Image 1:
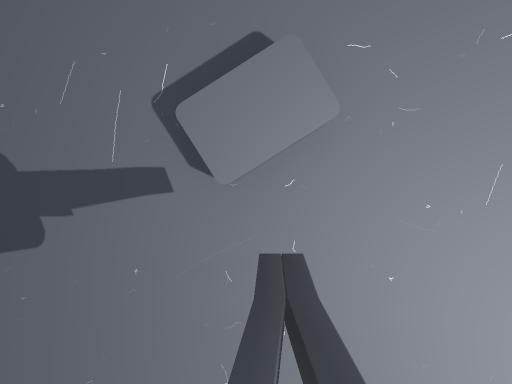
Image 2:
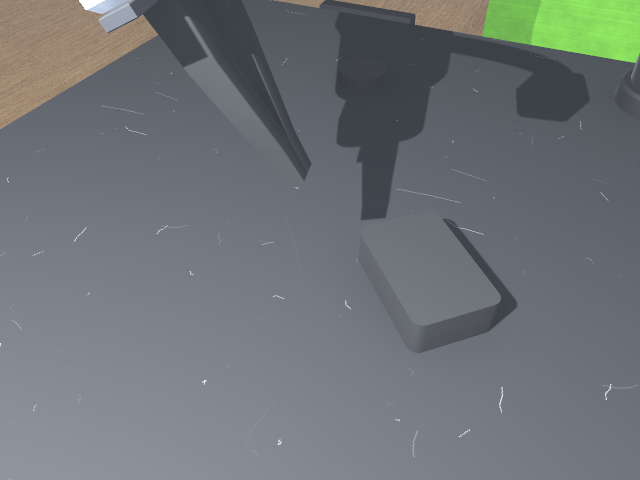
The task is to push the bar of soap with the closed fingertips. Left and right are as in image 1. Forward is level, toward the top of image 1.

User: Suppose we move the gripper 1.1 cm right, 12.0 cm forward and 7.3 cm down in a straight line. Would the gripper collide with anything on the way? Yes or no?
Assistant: Yes
